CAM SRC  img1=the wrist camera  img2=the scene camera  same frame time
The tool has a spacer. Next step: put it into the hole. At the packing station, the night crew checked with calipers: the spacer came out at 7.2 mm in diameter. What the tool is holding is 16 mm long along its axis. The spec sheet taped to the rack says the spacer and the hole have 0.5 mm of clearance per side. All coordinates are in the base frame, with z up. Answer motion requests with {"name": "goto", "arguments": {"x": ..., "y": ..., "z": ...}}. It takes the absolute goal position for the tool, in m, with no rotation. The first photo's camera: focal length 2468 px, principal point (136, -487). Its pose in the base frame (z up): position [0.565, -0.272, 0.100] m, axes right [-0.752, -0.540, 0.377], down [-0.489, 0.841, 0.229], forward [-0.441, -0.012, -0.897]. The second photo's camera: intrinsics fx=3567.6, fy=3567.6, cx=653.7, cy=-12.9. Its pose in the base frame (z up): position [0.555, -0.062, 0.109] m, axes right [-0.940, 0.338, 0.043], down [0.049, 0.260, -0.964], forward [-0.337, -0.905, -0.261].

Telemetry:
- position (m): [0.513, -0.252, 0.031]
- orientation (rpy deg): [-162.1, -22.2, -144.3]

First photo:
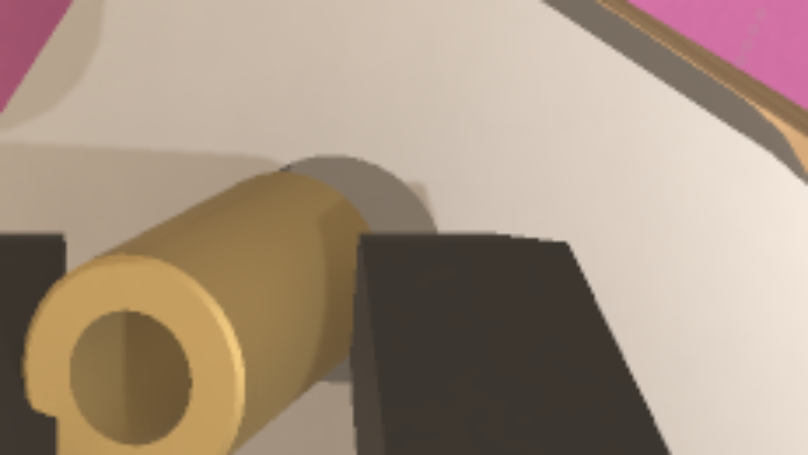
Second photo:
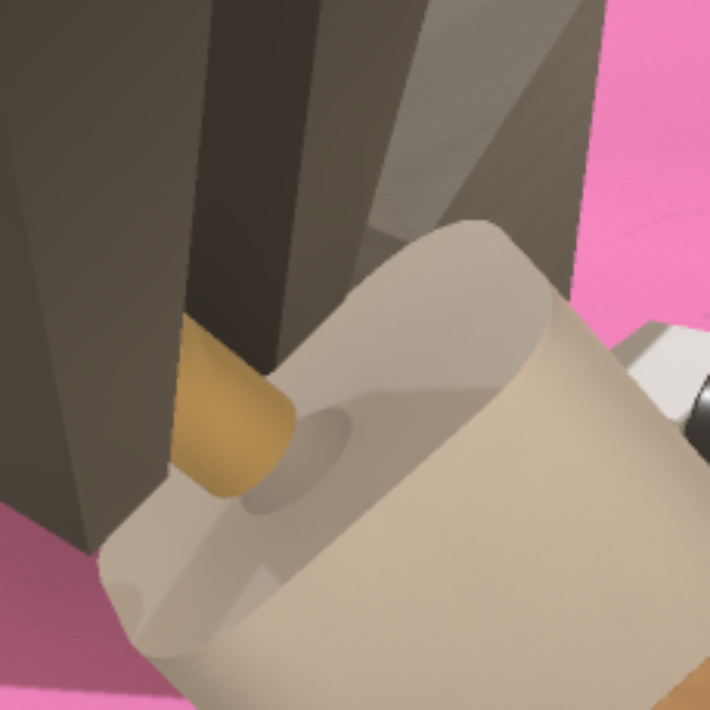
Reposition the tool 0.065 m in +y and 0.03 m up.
{"name": "goto", "arguments": {"x": 0.513, "y": -0.187, "z": 0.061}}
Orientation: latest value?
[-162.1, -22.2, -144.3]
